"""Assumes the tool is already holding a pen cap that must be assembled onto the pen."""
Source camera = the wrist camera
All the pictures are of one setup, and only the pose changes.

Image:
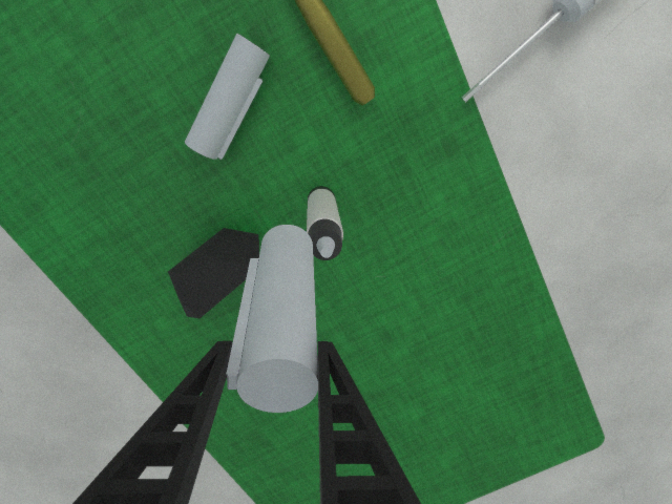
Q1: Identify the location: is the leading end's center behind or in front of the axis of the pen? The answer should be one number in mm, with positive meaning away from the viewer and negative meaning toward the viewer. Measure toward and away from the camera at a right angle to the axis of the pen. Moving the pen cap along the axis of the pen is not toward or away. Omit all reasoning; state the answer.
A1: -4.6
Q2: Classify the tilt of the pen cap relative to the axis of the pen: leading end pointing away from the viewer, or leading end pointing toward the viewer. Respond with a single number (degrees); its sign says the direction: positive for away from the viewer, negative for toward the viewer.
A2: -11
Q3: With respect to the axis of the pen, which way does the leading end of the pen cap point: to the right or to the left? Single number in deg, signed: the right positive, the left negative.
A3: -2
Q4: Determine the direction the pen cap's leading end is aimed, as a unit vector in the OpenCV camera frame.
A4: [-0.06, -0.52, 0.85]

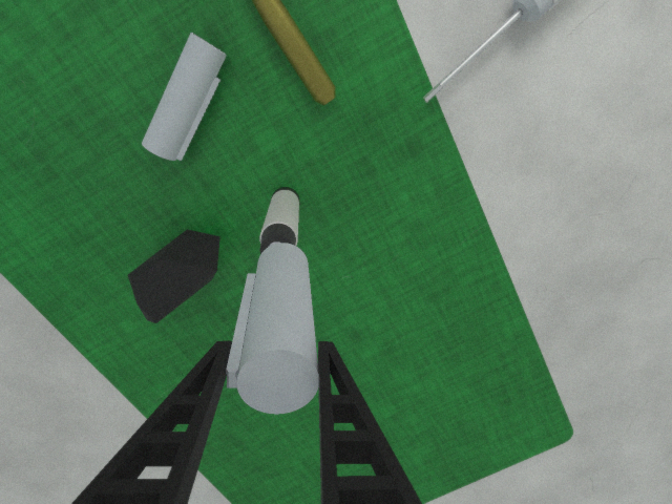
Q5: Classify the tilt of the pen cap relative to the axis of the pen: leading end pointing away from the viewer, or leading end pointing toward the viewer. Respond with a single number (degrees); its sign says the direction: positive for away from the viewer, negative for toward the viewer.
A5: -1
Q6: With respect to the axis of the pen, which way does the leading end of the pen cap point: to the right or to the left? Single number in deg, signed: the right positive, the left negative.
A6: -2
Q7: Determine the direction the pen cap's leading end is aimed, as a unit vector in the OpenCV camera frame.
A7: [-0.10, -0.39, 0.92]

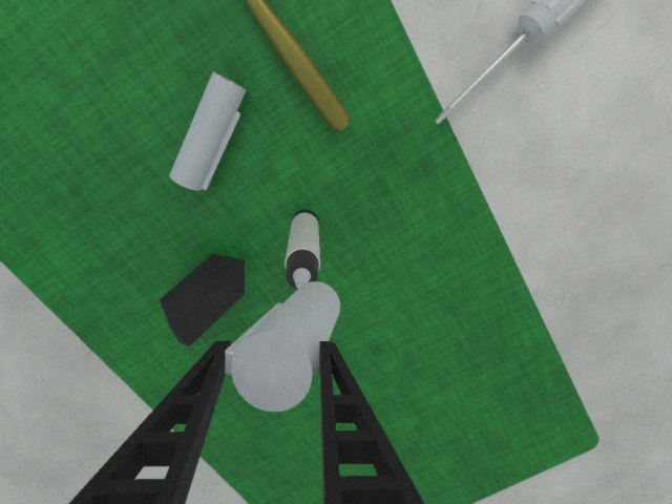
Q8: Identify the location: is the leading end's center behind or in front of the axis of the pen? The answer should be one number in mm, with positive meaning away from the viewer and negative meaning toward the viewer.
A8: 2.1
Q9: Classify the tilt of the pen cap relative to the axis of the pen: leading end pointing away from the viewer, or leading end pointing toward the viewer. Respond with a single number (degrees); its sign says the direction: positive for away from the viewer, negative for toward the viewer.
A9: 15
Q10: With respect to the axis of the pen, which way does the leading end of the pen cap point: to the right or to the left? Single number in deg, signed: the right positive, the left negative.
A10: 10
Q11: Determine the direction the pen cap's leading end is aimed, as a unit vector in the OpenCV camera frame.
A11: [0.12, -0.09, 0.99]

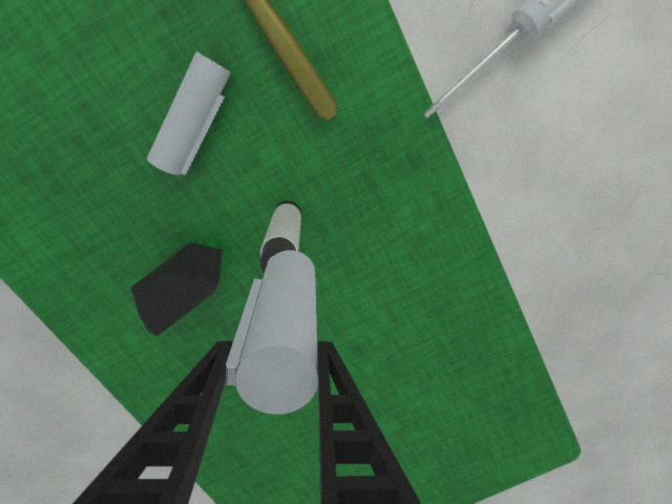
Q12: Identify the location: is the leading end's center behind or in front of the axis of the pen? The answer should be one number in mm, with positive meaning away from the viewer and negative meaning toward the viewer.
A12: -2.8
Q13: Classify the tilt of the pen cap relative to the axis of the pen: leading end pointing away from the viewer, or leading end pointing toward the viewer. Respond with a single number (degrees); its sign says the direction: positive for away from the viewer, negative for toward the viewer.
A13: 0
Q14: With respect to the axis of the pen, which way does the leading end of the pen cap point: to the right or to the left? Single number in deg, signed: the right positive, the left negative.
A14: 0
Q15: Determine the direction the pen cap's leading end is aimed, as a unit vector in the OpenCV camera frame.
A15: [-0.05, -0.33, 0.94]

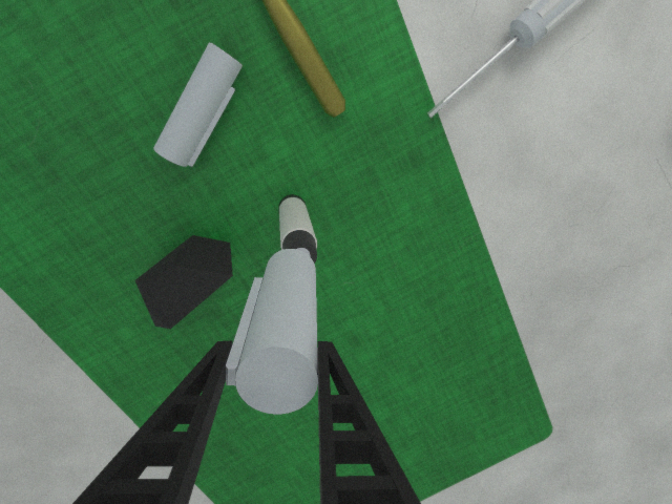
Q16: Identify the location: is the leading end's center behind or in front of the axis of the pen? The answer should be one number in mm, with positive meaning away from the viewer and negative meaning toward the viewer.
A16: -1.5
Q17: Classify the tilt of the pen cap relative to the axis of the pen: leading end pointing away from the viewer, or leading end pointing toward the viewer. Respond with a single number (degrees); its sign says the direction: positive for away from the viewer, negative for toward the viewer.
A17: 1
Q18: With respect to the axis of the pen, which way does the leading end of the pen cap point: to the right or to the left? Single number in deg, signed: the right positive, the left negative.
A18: 5
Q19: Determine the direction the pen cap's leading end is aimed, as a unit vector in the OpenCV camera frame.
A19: [-0.05, -0.34, 0.94]
